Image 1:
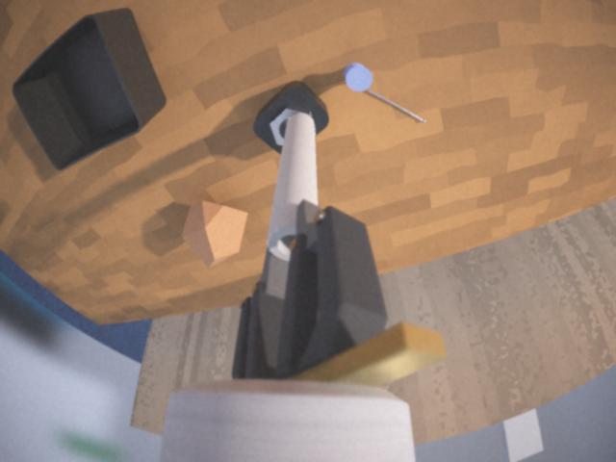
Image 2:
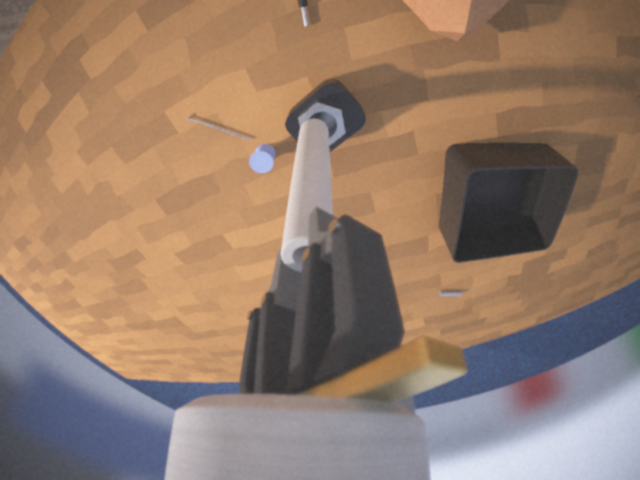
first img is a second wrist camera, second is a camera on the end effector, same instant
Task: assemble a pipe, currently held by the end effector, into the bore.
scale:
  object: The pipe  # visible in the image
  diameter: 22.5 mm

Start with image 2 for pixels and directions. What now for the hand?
Tilt the pipe's tail end 2 degrees closer to the camera, pivoting on its tip. Move the pipe 6 mm right and 5 mm closer to the camera. Then slide it straight in.
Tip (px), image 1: x=300, y=125
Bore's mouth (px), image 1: x=293, y=130
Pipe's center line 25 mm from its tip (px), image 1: x=299, y=137
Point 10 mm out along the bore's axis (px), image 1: x=292, y=135
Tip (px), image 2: x=314, y=131
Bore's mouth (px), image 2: x=322, y=125
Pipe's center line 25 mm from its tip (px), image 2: x=313, y=144
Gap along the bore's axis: 2 mm
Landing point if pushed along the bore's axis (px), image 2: x=314, y=130
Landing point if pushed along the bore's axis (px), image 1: x=300, y=124

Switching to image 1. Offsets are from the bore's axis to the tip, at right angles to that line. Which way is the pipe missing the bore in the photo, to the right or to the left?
It's missing it to the right.

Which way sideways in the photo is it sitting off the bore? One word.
right
